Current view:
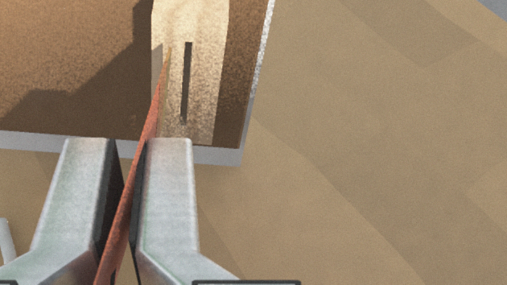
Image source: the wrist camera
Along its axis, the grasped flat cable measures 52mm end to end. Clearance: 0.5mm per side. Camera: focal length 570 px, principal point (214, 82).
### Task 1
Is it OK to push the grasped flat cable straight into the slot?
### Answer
No. Tilt the grasped flat cable's tail end 8 deg to the right and 5 deg nearer to the camera, pivoting on its leading end. Roll it 3 deg anticlockwise, as seen from its tail end. Shift the grasped flat cable 4.4 mm to the right and 2.6 mm further from the camera. Then push it straight in.

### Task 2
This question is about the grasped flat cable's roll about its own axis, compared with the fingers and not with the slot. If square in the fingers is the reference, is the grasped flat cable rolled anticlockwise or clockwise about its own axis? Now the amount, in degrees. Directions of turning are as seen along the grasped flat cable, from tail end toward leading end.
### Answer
clockwise, 7 deg
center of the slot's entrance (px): (185, 87)
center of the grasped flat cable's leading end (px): (166, 87)
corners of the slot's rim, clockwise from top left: (184, 42), (192, 42), (185, 126), (179, 125)
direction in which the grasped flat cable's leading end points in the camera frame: [0.19, -0.77, 0.61]
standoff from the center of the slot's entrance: 2.7 mm
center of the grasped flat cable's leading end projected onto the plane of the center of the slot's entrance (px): (167, 78)
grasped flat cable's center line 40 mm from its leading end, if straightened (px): (147, 247)
